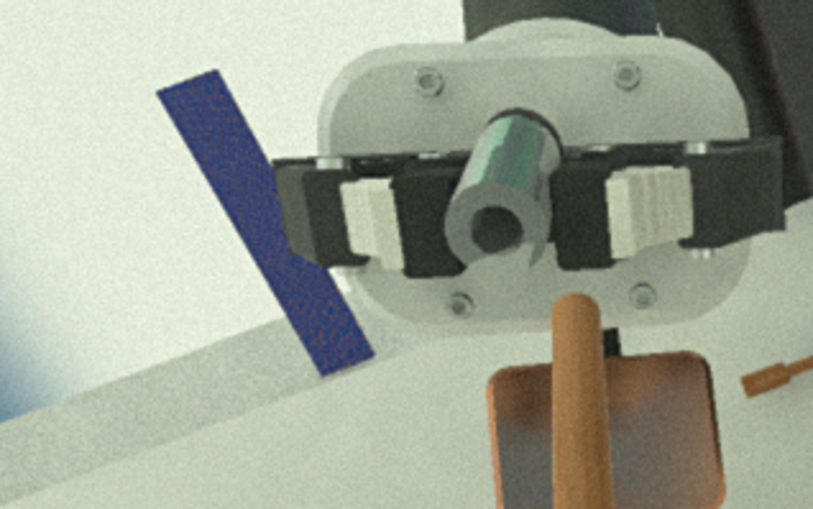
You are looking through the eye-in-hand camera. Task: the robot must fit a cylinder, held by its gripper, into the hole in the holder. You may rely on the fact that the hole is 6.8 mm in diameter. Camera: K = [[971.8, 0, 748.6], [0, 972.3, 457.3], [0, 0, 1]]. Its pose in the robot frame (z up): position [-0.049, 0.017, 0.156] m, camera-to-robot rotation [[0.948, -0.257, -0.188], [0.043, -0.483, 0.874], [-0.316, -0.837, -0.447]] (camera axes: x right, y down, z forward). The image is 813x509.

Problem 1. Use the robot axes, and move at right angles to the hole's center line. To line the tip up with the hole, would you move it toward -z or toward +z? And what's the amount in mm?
+z, 4 mm

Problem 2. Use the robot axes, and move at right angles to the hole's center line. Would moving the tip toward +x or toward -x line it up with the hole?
-x

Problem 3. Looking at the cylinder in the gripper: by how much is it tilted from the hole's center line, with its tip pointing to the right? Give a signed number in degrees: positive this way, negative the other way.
-5

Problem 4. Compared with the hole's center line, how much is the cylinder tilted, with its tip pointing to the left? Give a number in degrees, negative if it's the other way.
5

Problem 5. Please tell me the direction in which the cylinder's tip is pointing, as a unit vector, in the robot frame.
[-0.11, 0.96, 0.27]

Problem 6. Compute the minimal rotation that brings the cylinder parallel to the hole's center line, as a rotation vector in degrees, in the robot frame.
[-9, -1, 0]

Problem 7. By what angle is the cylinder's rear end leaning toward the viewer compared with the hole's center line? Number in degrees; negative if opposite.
-7

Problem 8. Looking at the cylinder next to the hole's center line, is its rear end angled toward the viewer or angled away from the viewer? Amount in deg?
Away, 7 degrees

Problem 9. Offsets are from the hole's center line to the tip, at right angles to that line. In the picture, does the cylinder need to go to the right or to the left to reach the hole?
It needs to go to the left.

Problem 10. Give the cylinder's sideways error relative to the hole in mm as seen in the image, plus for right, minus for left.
+11 mm
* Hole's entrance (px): (496, 231)
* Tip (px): (575, 313)
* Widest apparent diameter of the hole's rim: 56 px
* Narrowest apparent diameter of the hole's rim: 49 px
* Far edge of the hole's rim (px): (492, 255)
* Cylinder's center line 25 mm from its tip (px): (582, 468)
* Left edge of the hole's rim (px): (469, 224)
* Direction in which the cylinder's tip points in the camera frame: [-0.15, -0.66, 0.74]
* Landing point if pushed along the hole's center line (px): (584, 231)
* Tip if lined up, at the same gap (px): (471, 314)
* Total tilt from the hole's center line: 9 degrees
